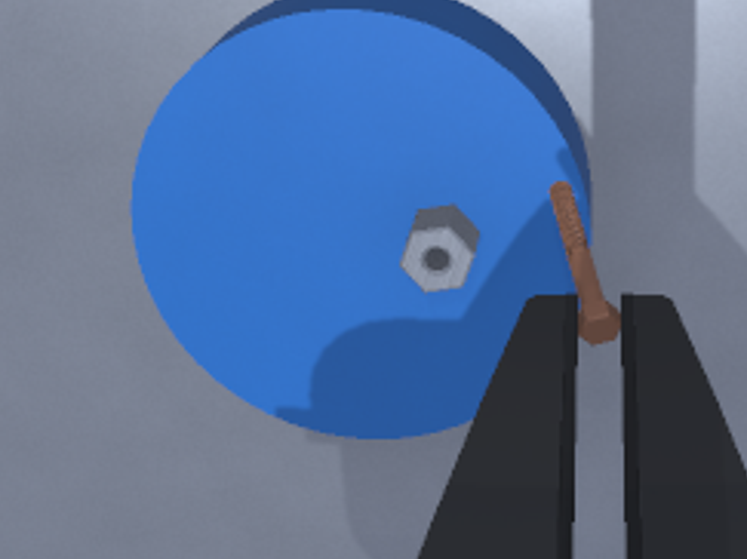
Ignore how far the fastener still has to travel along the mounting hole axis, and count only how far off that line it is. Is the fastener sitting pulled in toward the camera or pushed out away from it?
Pulled in toward the camera, 17 mm.

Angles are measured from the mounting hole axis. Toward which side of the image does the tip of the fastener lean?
Left

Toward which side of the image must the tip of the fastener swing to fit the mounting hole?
Right

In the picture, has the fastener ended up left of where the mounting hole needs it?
No

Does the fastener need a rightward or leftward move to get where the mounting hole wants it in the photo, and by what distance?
Leftward, 15 mm

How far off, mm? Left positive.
-15 mm

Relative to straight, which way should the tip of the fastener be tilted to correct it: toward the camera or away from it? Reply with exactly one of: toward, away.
away

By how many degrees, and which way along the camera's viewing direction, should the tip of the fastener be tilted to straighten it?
16.6° away from the camera

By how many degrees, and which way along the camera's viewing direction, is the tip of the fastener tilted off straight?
16.6° toward the camera
